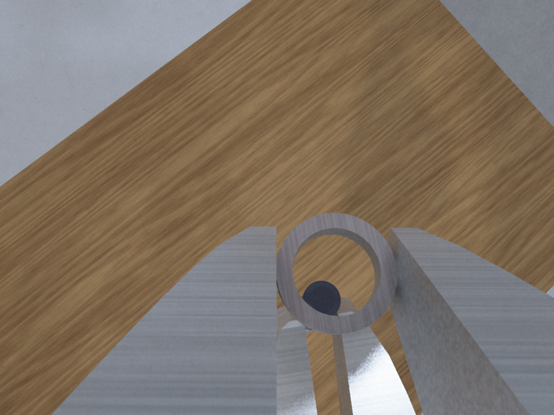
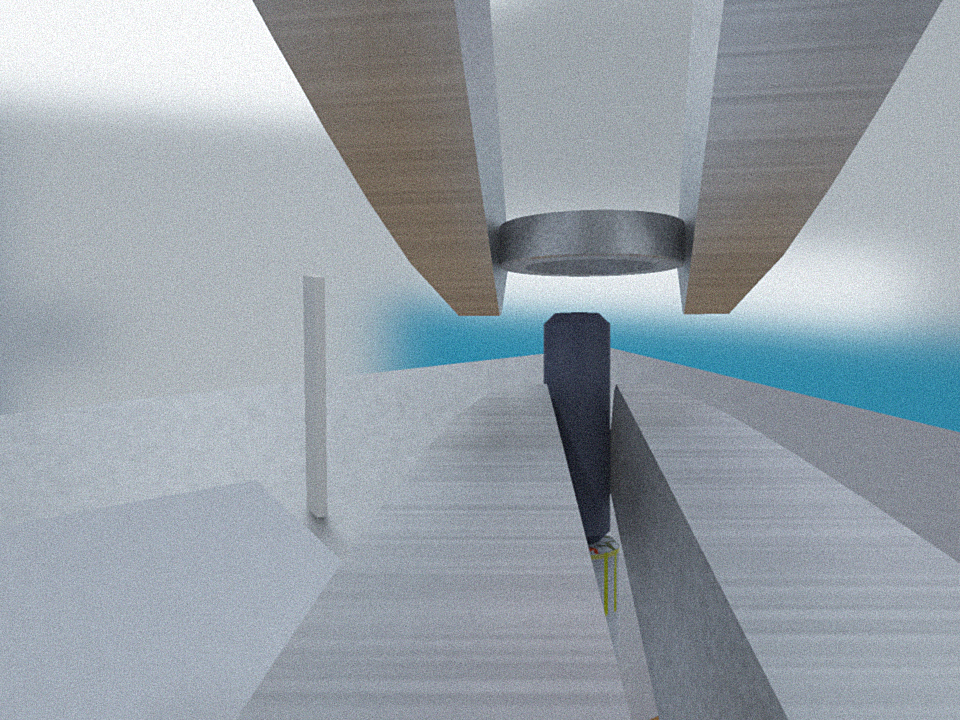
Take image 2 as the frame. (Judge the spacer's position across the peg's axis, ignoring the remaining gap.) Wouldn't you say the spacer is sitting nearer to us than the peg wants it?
No
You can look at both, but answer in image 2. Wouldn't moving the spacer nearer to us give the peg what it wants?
Yes
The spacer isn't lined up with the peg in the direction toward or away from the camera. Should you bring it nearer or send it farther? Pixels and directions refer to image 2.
Nearer
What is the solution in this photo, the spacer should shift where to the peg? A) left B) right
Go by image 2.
A
